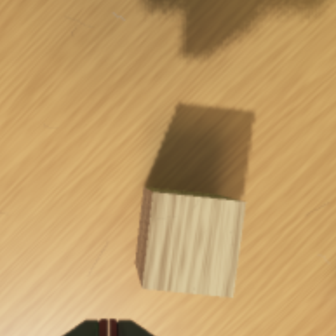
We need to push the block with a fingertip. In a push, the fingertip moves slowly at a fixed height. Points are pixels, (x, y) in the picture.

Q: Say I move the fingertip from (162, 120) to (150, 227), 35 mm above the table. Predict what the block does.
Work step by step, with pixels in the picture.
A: In the picture, it goes mostly down.
The center of mass is at (183, 236). Projected to the push's height, it's at (187, 239).
The push's line passes left of the center of mass.
Pushing down, left of the center of mass, turns it counterclockwise.
Answer: It slides, and turns counterclockwise by about 40° (seen from above).
